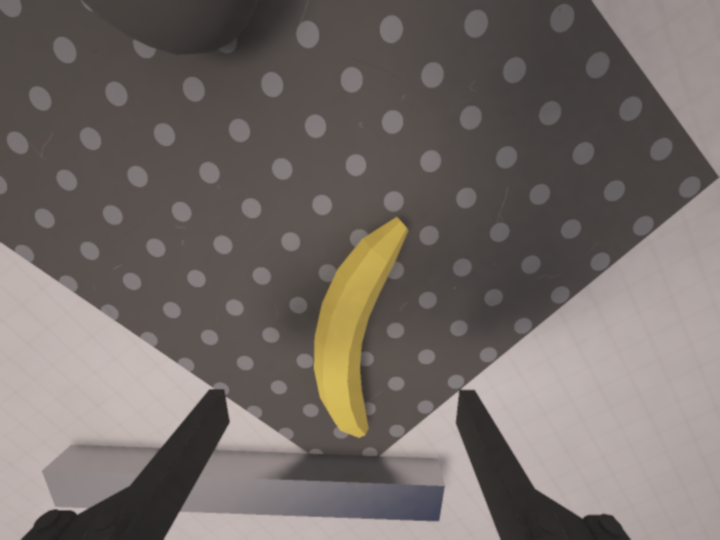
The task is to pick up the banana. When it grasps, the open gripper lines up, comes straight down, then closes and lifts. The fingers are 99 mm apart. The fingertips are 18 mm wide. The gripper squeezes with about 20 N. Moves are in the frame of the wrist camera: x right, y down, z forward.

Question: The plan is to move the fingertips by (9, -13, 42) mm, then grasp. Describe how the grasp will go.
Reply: It's held firmly, and lifts cleanly.

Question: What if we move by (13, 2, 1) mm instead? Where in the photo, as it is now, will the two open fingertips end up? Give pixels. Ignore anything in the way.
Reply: (257, 410) and (485, 411)

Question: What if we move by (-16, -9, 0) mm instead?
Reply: (189, 385) and (418, 386)

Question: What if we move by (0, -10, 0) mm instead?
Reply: (227, 382) and (457, 382)
